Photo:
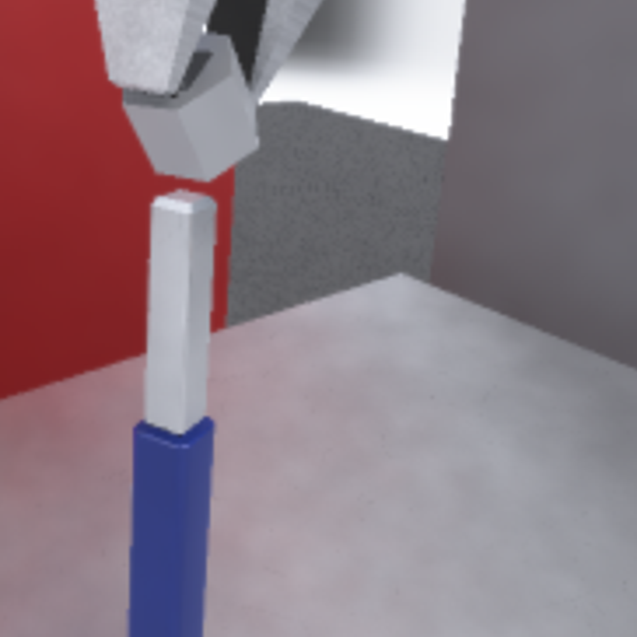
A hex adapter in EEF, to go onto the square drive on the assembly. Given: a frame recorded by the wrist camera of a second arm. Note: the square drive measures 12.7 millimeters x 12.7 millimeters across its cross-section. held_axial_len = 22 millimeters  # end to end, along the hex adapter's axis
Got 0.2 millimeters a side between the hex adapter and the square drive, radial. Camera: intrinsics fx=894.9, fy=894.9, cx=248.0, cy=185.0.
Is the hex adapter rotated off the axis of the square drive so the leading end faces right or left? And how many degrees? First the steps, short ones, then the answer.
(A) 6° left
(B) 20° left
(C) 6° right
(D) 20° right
Leading end at [206, 140]
10 mm back along its center line: [193, 109]
If it were straight, that would be at [209, 99]
The difference has a component of 14.7 px left
At about 4.3 px/mm, that's 14.7 / 4.3 = 3.4 mm
Its top leans asin(3.4 / 10) = 20° that way, so its leading end points right
So: D
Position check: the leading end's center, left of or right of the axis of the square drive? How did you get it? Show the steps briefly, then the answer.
Leading end at [206, 140], square drive at [184, 196]
Gap along the axis ≈ 18.4 mm
Pushed straight on, it lands at [203, 213]
Its miss has a component of 19.5 px right
Scale that way ≈ 3.99 px/mm
Offset = 19.5 / 3.99 = 4.9 mm
So: Right
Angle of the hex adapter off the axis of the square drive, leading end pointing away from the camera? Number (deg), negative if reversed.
29
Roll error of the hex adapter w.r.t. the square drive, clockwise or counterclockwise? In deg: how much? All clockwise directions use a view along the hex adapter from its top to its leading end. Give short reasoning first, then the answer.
Across its leading end, its midline runs from [160, 133] to [256, 147]
Matched to the square drive, that would run from [160, 133] to [256, 147]
So it's rolled about 0°
So: 0°
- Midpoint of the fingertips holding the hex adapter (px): [184, 101]
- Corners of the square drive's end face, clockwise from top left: [156, 197], [178, 188], [212, 195], [190, 205]
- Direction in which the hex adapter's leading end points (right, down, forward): [0.27, 0.67, 0.69]
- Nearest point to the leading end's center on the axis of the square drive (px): [187, 126]
